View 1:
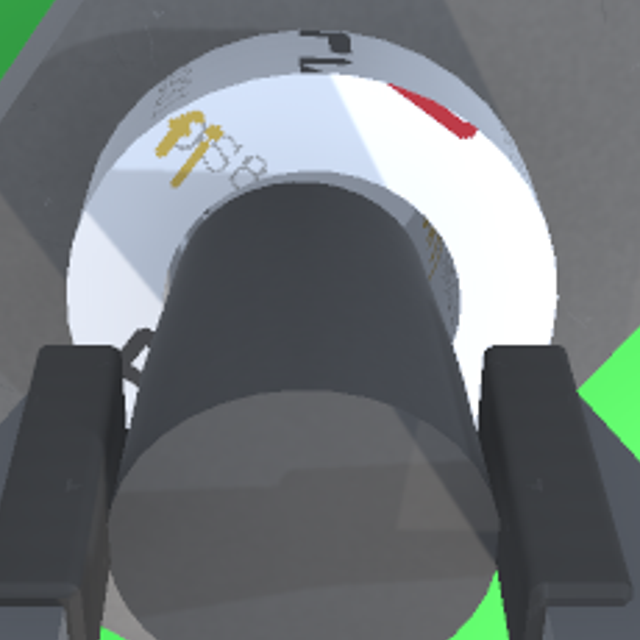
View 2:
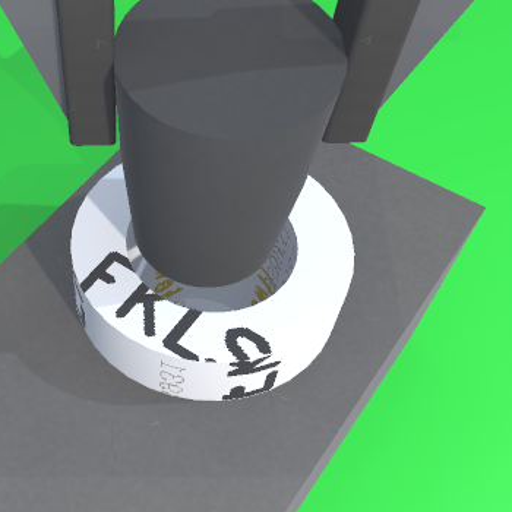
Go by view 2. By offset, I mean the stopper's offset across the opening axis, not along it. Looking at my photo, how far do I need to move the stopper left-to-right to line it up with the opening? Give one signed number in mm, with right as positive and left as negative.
+1.1 mm
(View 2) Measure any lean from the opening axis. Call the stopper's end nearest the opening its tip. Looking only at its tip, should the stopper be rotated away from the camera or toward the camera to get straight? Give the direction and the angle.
Toward the camera, 4°
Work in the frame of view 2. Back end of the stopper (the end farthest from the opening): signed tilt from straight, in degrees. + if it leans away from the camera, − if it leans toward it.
-4°
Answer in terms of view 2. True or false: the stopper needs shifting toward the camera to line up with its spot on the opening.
True
